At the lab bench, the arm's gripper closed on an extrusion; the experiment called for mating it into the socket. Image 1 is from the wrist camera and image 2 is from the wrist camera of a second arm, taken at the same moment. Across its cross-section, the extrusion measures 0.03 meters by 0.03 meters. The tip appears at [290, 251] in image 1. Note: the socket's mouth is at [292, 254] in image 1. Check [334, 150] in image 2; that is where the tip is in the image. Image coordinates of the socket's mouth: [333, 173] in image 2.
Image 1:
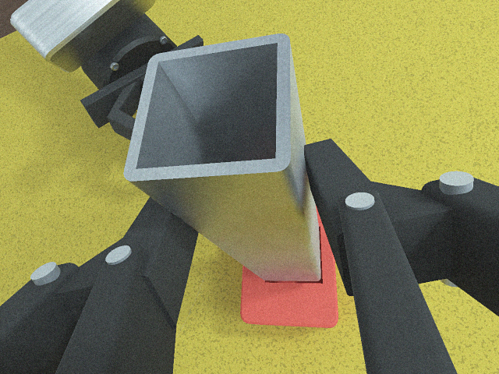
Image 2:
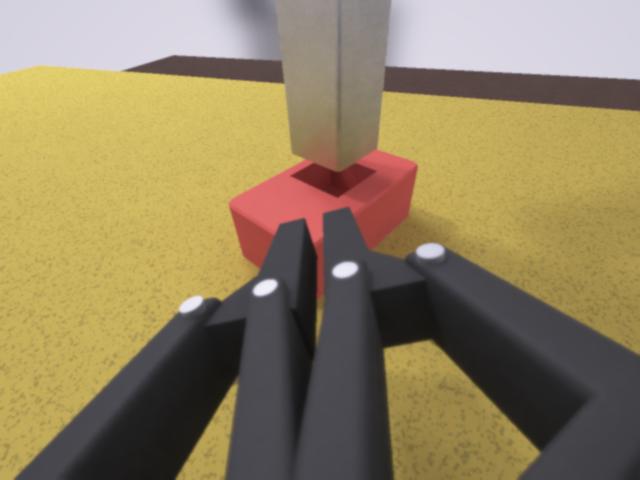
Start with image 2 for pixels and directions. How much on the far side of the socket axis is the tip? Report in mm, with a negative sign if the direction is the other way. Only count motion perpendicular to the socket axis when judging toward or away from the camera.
0.9
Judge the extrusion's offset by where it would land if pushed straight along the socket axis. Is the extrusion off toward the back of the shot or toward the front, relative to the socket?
Toward the back
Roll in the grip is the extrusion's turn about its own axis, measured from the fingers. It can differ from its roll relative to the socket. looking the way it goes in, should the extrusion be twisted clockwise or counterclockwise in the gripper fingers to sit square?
counterclockwise
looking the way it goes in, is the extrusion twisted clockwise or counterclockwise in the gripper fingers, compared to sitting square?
clockwise
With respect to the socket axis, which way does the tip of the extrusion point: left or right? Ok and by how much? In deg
0°
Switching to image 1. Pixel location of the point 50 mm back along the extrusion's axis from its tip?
[274, 221]
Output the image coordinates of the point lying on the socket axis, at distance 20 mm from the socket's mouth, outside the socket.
[288, 245]
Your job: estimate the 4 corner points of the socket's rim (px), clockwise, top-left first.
[265, 227], [320, 226], [322, 283], [264, 282]
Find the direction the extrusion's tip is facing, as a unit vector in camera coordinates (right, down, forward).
[0.24, 0.40, 0.89]
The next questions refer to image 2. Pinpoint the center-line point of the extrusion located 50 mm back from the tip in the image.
[333, 20]
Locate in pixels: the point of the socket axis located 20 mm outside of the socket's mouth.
[333, 133]
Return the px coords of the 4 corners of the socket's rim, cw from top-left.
[289, 175], [330, 153], [377, 170], [337, 198]
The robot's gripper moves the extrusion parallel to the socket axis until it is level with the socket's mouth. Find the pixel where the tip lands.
[334, 172]
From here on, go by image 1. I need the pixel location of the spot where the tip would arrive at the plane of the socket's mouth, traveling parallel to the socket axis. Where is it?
[293, 255]
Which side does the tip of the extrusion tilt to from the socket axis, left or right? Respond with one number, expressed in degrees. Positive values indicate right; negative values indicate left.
0
